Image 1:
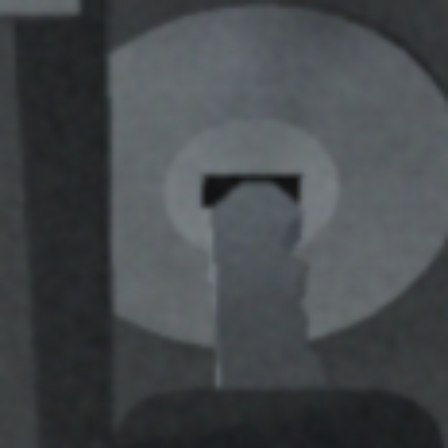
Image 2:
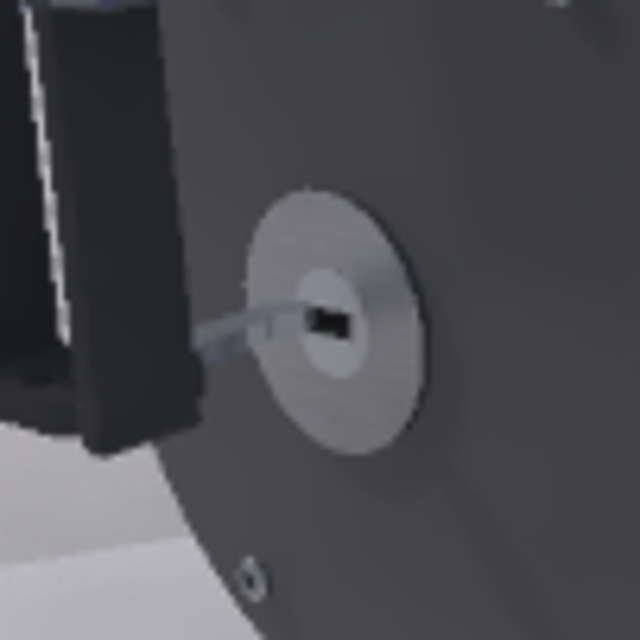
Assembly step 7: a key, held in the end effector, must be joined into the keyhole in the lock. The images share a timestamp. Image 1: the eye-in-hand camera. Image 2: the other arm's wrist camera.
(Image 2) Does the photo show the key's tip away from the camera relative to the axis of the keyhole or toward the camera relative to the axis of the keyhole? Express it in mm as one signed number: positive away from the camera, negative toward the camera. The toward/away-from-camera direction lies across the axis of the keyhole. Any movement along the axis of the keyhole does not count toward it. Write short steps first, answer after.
Image 2: tip at (307,313), keyhole at (330,323)
Image 1: tip at (256,198), keyhole at (251,191)
Let g be the gap along the axis, d the offset away from image 2's camera, and s the offset downward in image 2
s ≈ -1.8 mm
In image 2 it looks 2.2 mm out along the axis: 0.78 g + 0.62 d = 2.2
In image 1 it looks 0.3 mm across the axis (right is positive): -0.98 d + 0.22 s = 0.3
Solving: g = 3.4 mm, d = -0.7 mm
Answer: -0.7

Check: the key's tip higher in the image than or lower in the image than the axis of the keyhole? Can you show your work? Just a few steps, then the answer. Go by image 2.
Tip at (307,313), keyhole at (330,323)
Gap along the axis ≈ 3.4 mm
Pushed straight in, it lands at (330,306)
Its miss has a component of 16.0 px up in the image
Scale that way ≈ 8.73 px/mm
Offset = 16.0 / 8.73 = 1.8 mm
Answer: higher
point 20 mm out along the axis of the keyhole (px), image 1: (263,377)
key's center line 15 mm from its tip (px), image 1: (267,343)
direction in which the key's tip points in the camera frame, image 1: [-0.01, -0.76, 0.65]
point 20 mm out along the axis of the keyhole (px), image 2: (195,362)
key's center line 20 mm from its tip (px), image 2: (171,357)
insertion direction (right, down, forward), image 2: [0.79, -0.21, 0.58]
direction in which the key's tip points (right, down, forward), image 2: [0.78, -0.24, 0.58]
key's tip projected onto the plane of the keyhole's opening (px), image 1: (254,169)
